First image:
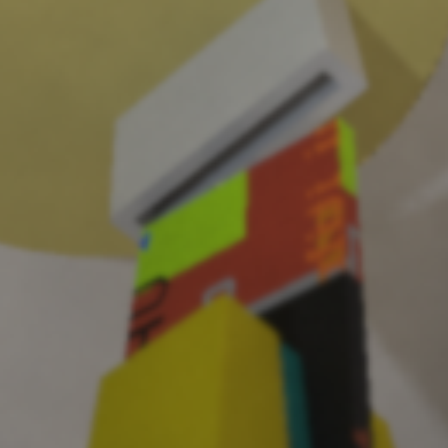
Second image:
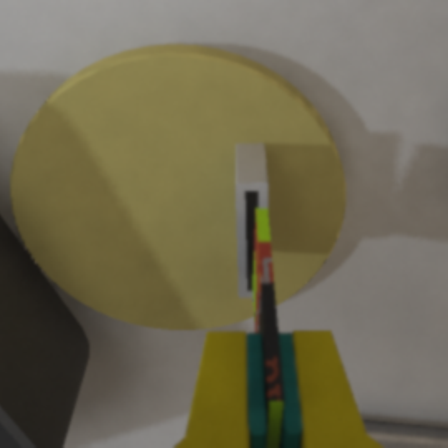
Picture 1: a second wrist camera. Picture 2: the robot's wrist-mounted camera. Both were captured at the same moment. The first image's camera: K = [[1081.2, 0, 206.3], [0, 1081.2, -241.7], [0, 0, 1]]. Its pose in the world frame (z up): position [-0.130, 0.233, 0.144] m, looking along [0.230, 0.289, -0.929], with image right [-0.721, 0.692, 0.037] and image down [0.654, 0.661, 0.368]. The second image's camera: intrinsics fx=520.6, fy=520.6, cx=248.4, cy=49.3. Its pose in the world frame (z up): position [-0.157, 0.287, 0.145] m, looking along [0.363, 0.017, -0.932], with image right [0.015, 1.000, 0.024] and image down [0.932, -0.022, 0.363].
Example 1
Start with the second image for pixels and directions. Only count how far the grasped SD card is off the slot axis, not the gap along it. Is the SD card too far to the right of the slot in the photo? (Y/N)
Y
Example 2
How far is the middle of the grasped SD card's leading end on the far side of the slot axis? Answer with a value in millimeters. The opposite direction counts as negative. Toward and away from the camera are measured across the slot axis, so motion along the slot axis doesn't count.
0.4
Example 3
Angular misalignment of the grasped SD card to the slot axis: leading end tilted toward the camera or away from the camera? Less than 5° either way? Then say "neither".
toward
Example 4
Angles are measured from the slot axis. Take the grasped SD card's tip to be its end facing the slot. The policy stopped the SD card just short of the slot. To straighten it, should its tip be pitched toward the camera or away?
Its tip should be pitched away from the camera.
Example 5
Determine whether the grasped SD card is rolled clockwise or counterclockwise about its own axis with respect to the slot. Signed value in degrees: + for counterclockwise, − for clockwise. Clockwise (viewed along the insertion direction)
-2
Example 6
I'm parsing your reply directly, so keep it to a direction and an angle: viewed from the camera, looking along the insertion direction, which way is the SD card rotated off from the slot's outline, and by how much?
clockwise 2°
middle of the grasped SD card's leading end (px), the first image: (243, 180)
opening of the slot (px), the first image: (235, 154)
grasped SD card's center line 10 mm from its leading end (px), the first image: (239, 277)
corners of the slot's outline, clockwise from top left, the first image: (133, 220), (324, 70), (342, 86), (152, 234)
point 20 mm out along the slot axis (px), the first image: (251, 340)
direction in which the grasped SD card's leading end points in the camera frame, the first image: [0.07, -0.47, 0.88]
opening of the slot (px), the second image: (252, 243)
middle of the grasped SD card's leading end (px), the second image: (259, 251)
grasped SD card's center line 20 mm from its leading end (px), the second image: (266, 358)
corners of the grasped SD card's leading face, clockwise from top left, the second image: (255, 207), (267, 207), (263, 291), (252, 291)
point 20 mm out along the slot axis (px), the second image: (256, 332)
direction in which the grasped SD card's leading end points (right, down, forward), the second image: [-0.04, -0.50, 0.86]
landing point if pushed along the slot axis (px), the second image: (259, 244)
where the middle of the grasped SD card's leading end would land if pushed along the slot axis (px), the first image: (242, 164)
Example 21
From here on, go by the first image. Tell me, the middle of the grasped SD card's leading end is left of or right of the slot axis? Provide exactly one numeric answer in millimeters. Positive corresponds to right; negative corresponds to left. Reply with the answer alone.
0.5
